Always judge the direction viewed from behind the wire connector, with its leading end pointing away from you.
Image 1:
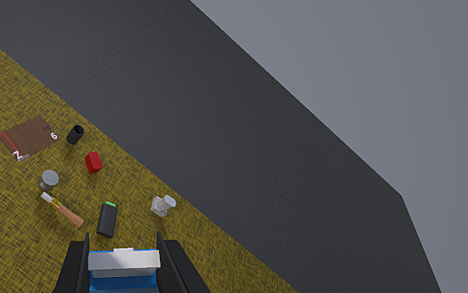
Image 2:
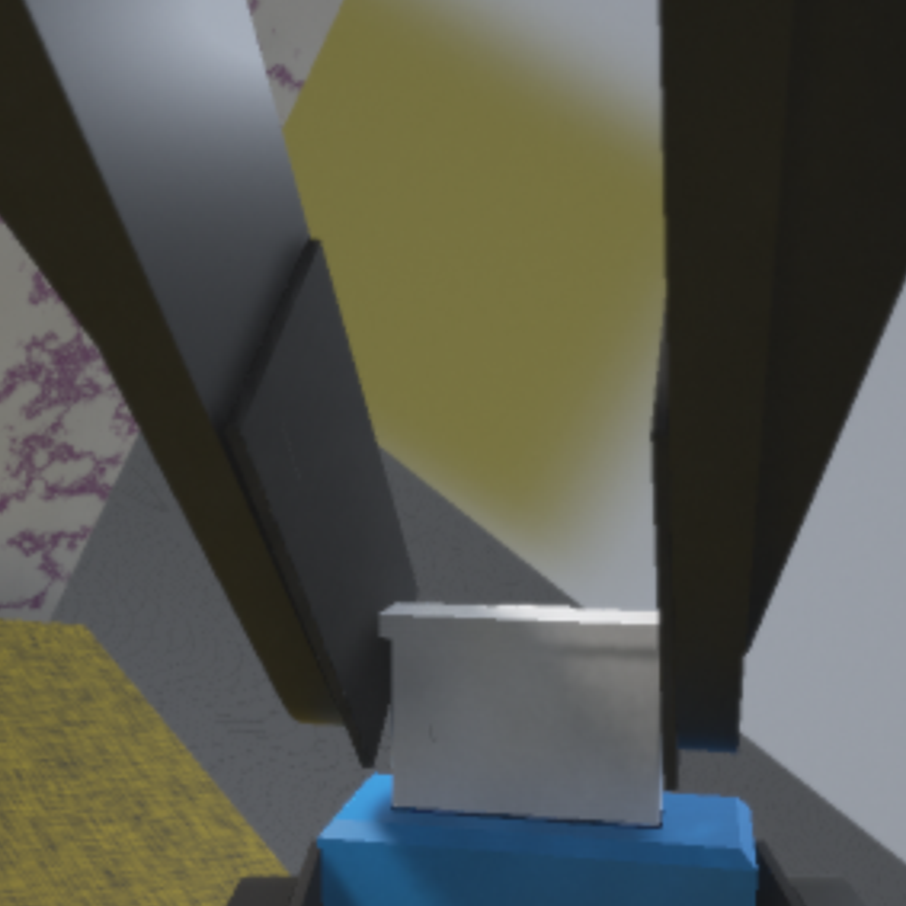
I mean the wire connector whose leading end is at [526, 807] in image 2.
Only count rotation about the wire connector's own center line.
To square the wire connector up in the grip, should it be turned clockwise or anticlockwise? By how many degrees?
2° clockwise
